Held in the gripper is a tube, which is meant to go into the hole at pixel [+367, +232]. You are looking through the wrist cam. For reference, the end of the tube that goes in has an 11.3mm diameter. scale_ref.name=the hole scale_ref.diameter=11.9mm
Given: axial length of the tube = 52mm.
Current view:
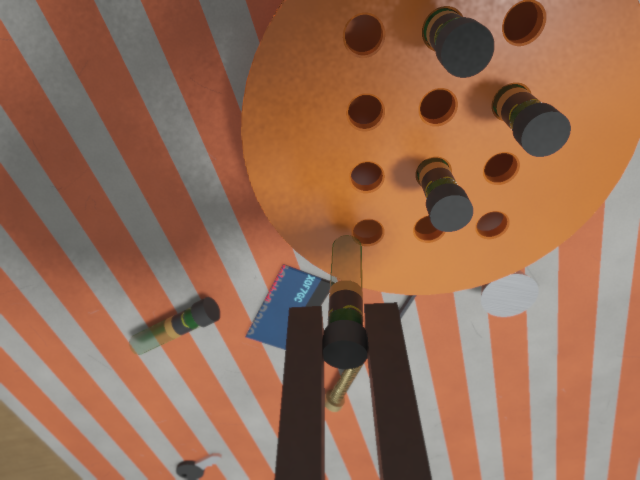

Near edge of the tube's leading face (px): x=345, y=235
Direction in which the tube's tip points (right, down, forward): [0.06, -0.62, 0.78]
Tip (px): x=347, y=245
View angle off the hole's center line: 34°
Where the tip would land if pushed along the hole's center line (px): x=346, y=233
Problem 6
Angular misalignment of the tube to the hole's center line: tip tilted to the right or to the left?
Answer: Right
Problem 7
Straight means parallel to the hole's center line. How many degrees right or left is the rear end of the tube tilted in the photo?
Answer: 4° left.
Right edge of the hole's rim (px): x=382, y=231
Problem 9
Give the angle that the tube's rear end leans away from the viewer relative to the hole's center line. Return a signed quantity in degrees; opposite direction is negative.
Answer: 4
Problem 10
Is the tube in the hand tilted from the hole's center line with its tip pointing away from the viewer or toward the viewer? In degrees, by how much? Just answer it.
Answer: 4° toward
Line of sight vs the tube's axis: 39°
